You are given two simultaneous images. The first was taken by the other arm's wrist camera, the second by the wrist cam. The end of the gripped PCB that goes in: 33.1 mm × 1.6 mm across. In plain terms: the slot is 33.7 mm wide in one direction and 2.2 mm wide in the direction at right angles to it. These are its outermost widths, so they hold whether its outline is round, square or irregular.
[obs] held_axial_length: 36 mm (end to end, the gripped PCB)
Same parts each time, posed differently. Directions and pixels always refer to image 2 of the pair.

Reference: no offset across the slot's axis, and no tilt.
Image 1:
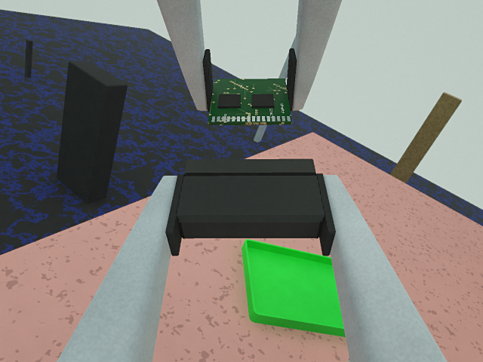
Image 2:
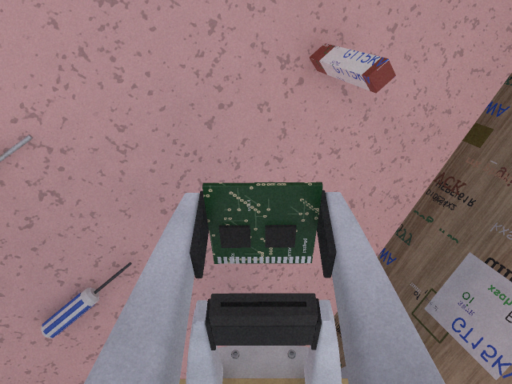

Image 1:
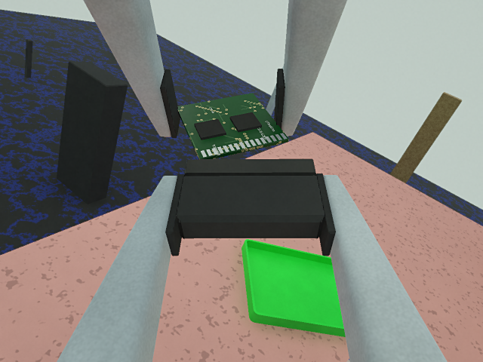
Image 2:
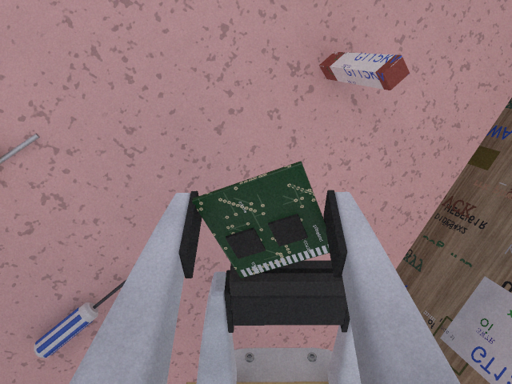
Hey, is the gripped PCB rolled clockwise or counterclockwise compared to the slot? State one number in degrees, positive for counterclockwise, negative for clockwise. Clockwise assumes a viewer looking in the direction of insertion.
1
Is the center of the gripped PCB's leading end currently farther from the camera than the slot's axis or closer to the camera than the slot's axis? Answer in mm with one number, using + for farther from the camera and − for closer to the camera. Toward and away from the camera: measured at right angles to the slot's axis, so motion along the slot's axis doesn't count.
-3
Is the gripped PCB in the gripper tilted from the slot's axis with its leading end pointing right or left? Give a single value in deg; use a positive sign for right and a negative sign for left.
21
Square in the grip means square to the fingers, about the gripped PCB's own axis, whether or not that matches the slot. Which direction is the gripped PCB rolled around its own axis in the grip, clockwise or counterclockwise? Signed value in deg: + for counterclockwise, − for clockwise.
1

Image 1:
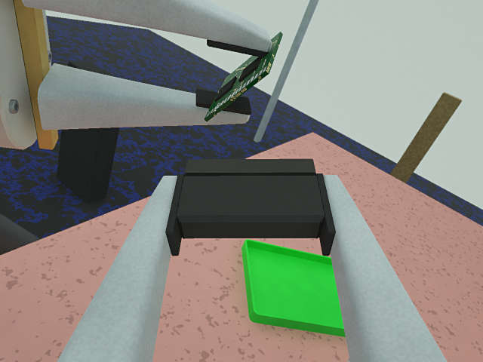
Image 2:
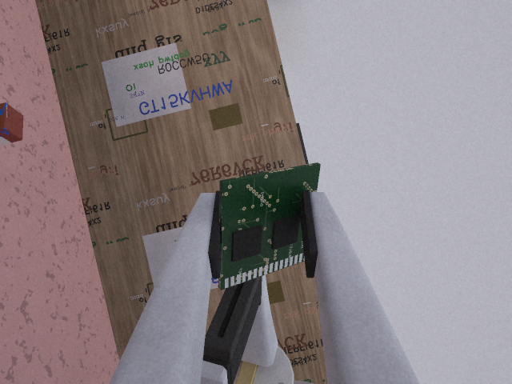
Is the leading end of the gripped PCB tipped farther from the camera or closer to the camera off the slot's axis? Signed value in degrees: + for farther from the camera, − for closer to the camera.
-11
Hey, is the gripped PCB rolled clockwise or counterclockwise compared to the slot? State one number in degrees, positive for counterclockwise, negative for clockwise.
-43
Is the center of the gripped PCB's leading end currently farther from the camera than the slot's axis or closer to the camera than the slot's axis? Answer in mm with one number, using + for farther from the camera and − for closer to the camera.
-9
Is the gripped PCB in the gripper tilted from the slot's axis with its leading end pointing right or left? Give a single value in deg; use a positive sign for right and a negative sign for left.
-3
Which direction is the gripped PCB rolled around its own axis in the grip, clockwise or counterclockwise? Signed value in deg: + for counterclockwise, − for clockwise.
32

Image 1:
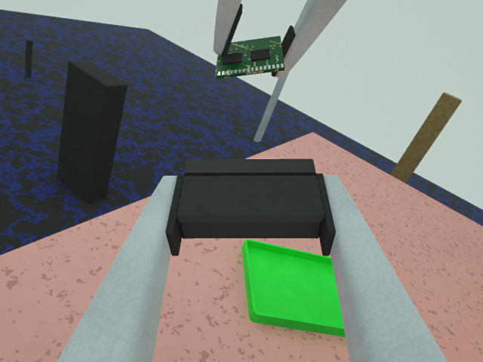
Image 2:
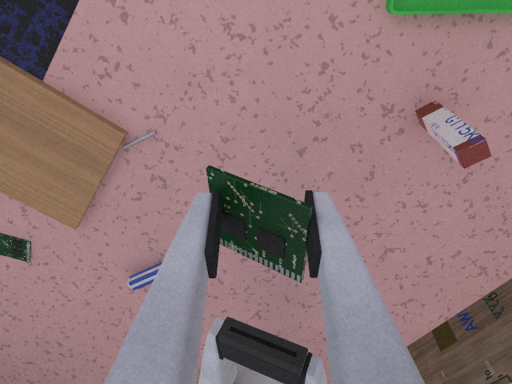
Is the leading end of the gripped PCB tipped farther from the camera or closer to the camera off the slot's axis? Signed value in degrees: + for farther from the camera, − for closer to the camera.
1
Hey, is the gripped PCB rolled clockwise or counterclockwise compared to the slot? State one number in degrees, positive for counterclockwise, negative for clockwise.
-7
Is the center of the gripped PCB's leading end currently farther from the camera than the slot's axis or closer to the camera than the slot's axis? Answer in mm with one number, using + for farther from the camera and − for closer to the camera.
-2
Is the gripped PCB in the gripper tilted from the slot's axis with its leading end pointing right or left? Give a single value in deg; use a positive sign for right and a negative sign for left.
0
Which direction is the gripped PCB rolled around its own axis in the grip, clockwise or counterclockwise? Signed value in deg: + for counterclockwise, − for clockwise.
-30

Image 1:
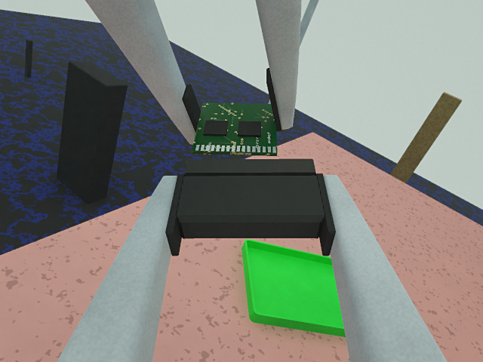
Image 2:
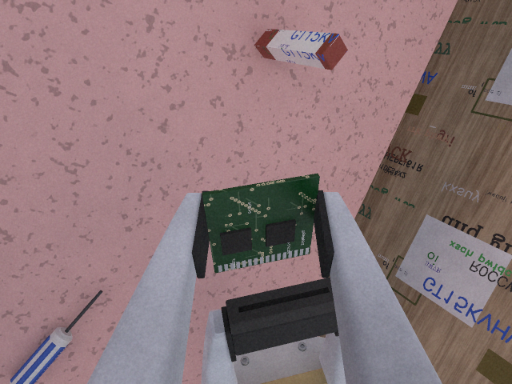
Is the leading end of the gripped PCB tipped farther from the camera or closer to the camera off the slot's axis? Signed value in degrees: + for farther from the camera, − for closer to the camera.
0
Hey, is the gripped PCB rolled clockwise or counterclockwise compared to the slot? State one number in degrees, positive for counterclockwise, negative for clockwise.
1
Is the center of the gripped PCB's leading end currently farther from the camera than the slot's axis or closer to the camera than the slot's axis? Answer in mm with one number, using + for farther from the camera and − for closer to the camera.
5
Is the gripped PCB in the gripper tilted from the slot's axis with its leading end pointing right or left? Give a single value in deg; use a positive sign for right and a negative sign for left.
-2
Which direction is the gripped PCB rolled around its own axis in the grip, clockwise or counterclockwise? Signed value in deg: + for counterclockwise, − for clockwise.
14

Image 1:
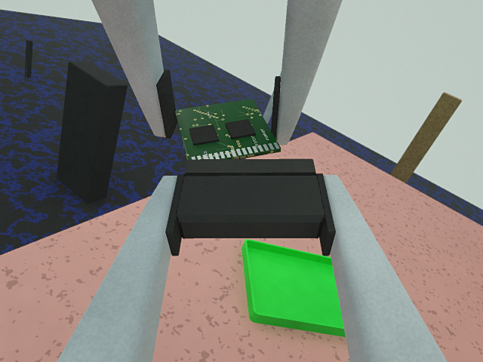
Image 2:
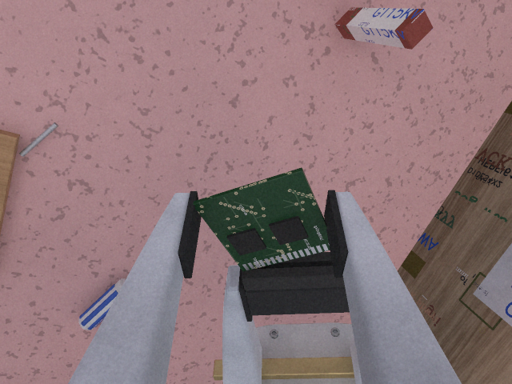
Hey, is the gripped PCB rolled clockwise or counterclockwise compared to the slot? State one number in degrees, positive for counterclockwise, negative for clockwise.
1
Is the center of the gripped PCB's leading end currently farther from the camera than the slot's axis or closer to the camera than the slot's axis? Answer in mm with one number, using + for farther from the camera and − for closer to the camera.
-1
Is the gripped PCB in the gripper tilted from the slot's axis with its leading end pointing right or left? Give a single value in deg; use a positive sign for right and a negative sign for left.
17
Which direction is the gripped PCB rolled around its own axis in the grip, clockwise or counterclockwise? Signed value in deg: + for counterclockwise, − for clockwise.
0
